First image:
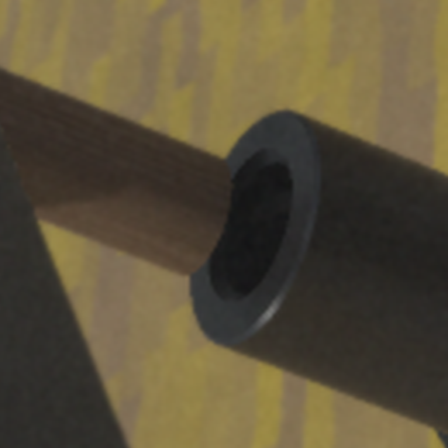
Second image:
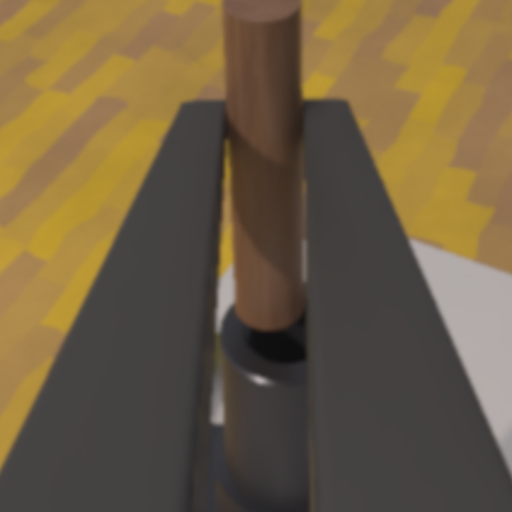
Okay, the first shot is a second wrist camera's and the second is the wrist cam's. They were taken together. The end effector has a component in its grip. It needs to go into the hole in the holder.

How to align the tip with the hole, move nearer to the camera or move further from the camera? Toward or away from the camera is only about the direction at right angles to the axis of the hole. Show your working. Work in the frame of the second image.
The second image: tip at (269, 302), hole at (287, 328)
The first image: tip at (199, 215), hole at (249, 223)
Let g be the gap along the axis, d the offset away from the second image's camera, and s the offset to the right in the second image
s ≈ -2.6 mm
In the second image it looks 3.8 mm out along the axis: 0.69 g + 0.72 d + 0.01 s = 3.8
In the first image it looks 4.3 mm out along the axis: 0.9 g + 0.37 d - 0.24 s = 4.3
Solving: g = 3.1 mm, d = 2.3 mm
=> nearer
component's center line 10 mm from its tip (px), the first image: (99, 175)
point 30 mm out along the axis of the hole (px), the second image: (284, 172)
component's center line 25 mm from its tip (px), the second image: (266, 172)
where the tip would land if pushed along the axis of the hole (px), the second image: (270, 317)
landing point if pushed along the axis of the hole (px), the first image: (229, 227)
